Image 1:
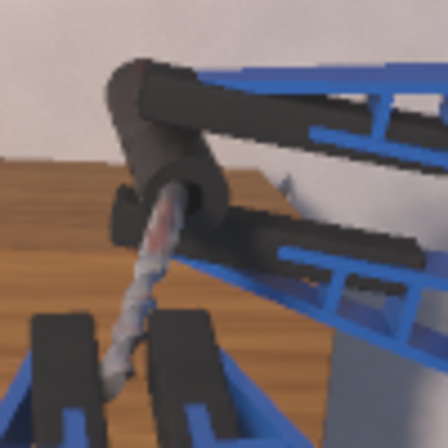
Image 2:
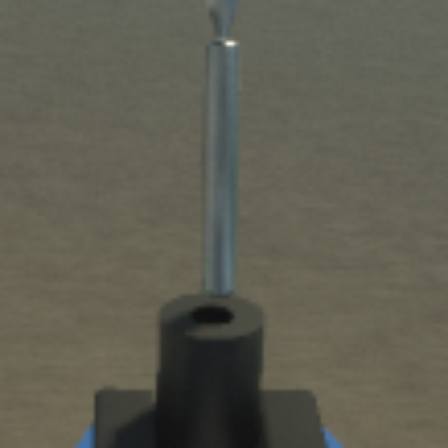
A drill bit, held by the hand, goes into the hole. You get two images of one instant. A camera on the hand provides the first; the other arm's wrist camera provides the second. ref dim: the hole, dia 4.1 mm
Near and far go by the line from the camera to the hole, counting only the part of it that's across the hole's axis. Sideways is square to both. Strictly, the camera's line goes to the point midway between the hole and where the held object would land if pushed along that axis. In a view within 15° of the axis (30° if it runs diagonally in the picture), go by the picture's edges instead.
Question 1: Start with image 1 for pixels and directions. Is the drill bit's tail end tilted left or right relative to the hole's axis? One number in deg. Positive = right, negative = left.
-12

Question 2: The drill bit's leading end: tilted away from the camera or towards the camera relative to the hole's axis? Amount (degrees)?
away, 7°

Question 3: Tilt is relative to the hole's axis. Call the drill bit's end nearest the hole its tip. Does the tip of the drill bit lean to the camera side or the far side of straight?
It leans to the far side, by 7°.

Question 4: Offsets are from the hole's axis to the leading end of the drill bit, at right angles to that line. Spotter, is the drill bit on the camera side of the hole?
Yes

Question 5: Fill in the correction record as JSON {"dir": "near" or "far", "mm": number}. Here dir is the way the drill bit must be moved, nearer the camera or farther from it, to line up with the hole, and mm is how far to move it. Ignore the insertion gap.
{"dir": "far", "mm": 1.7}
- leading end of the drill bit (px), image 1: [174, 195]
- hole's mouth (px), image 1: [186, 199]
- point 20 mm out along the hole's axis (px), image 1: [214, 264]
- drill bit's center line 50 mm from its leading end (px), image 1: [120, 367]
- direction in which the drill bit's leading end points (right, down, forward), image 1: [0.18, -0.16, 0.97]
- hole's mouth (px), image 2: [212, 315]
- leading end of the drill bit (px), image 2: [219, 293]
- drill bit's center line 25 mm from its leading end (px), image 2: [222, 36]
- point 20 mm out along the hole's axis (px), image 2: [220, 118]
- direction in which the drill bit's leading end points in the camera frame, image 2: [-0.01, 1.00, 0.03]
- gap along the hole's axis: 1.4 mm
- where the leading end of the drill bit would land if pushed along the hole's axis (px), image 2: [218, 307]
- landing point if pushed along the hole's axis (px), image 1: [172, 190]

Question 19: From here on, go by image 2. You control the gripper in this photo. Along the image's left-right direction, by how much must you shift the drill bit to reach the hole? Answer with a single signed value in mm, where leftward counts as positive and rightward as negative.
+0.6 mm

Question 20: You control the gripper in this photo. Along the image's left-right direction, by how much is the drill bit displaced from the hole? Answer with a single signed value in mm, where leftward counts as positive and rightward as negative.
-0.6 mm
